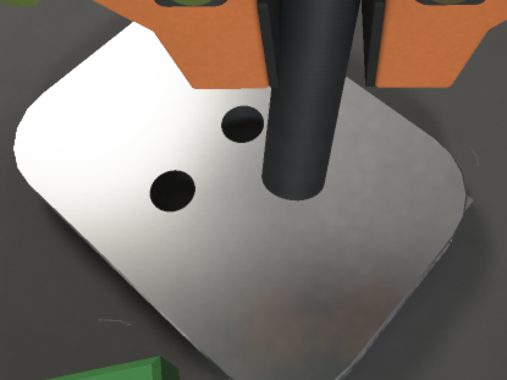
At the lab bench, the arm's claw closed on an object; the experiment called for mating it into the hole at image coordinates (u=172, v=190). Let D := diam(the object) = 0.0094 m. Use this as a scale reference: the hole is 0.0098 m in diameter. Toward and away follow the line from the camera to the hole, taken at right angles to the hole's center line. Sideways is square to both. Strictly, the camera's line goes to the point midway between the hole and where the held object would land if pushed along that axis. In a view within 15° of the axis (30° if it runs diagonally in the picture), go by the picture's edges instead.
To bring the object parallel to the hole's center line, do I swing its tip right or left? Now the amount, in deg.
Right, 17°
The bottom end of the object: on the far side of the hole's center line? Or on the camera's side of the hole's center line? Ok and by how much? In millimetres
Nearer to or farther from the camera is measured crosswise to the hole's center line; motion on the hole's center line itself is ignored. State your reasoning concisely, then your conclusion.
Tip at (293, 178), hole at (172, 190)
Gap along the axis ≈ 39.8 mm
Pushed straight in, it lands at (302, 258)
Its miss has a component of 109.6 px towards the camera
Scale that way ≈ 4.42 px/mm
Offset = 109.6 / 4.42 = 24.8 mm
Answer: Camera's side, 24.8 mm
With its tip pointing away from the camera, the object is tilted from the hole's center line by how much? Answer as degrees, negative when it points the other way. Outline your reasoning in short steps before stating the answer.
Tip at (293, 178)
20 mm back along its center line: (310, 64)
If it were straight, that would be at (285, 109)
The difference has a component of 42.9 px away from the camera
At about 6.9 px/mm, that's 42.9 / 6.9 = 6.2 mm
Its upper end leans asin(6.2 / 20) = 18° that way, so its tip points towards the camera
Answer: -18
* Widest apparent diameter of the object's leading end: 63 px
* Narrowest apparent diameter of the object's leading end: 42 px
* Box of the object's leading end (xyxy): [261, 157, 324, 200]
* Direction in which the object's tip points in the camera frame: [-0.15, 0.78, 0.61]
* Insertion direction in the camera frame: [-0.01, 0.47, 0.88]
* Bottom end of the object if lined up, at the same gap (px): (118, 92)
